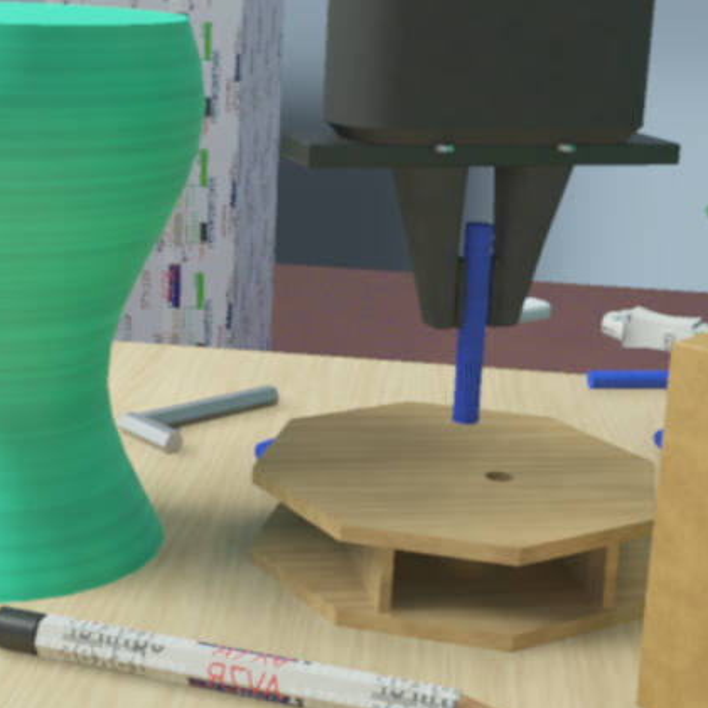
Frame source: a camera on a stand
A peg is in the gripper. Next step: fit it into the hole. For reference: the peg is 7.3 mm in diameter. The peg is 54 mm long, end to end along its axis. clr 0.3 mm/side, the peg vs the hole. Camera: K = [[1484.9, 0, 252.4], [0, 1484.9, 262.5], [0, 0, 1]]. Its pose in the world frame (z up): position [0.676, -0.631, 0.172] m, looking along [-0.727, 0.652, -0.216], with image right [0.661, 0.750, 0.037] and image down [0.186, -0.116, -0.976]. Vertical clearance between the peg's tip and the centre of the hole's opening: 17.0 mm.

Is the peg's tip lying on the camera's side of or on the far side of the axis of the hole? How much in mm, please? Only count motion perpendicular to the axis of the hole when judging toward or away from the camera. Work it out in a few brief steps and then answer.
Lower end at (465, 420), hole at (499, 476)
Gap along the axis ≈ 17.0 mm
Pushed straight in, it lands at (461, 479)
Its miss has a component of 6.5 px towards the camera
Scale that way ≈ 1.26 px/mm
Offset = 6.5 / 1.26 = 5.2 mm
=> Camera's side, 5.2 mm
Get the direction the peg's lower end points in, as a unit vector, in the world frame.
[0.00, 0.00, -1.00]
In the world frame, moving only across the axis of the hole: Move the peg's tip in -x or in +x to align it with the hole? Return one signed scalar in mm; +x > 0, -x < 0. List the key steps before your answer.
Move right ≈ 10.2 mm, along [0.78, 0.62, 0.00]
Move away from the camera ≈ 5.2 mm, along [-0.62, 0.78, 0.00]
x: 10.2 × 0.78 + 5.2 × -0.62 = 4.7 mm
=> 4.7
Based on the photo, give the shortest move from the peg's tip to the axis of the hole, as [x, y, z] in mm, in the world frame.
[4.8, 10.4, 0.0]
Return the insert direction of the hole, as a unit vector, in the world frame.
[0.00, 0.00, -1.00]
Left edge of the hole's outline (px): (484, 475)
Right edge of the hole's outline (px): (513, 477)
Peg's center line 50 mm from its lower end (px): (478, 240)
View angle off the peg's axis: 72 deg
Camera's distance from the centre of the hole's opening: 42.1 cm
